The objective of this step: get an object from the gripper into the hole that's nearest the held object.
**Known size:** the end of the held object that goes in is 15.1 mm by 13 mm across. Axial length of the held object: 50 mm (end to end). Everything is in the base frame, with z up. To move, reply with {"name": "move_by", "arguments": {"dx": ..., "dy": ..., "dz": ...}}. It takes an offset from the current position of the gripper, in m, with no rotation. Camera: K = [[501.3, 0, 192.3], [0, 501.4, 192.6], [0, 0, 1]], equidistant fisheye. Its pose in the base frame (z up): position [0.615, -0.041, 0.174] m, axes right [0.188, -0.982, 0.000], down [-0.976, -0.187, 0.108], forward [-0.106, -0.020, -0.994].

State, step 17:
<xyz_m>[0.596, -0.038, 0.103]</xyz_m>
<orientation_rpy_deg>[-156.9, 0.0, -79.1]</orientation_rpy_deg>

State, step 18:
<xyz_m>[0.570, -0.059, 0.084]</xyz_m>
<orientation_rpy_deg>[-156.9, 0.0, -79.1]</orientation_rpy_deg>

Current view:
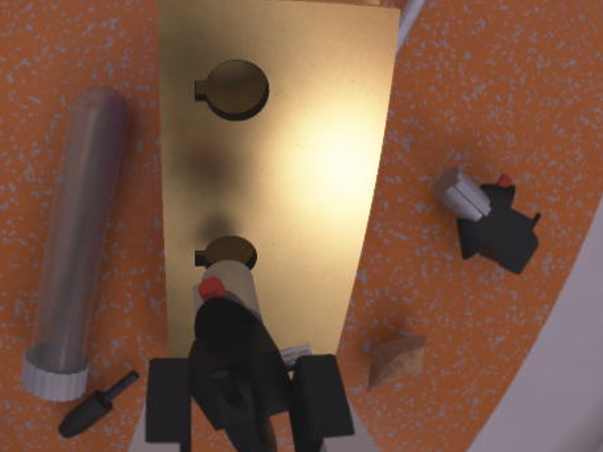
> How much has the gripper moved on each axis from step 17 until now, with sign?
[-0.026, -0.021, -0.019]
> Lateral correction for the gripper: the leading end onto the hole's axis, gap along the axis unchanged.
{"name": "move_by", "arguments": {"dx": -0.001, "dy": -0.002, "dz": -0.001}}
